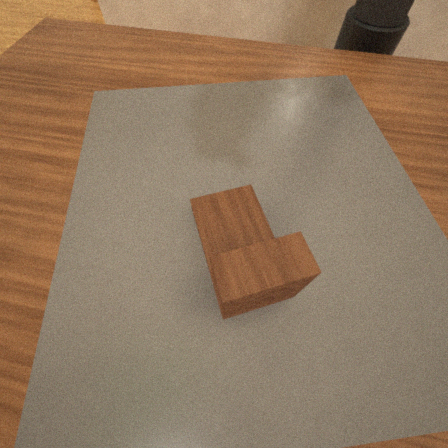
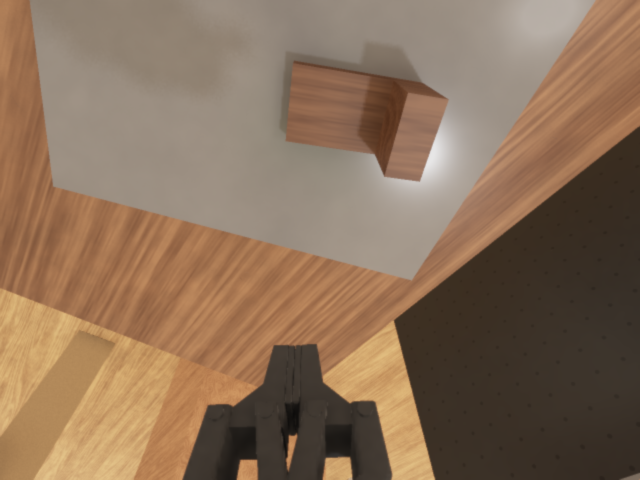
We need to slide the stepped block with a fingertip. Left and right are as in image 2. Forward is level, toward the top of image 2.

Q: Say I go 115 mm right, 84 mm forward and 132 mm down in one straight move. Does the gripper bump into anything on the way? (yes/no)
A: no
